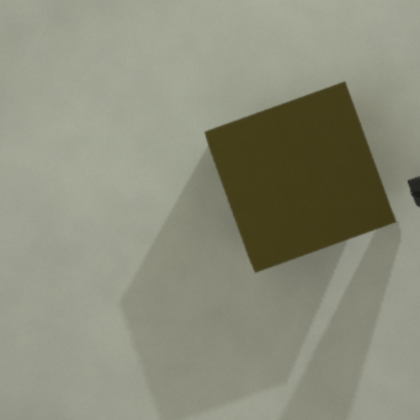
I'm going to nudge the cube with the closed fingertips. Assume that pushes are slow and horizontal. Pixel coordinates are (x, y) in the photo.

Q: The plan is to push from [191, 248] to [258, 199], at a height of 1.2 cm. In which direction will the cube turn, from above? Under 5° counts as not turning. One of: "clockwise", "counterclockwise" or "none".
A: none
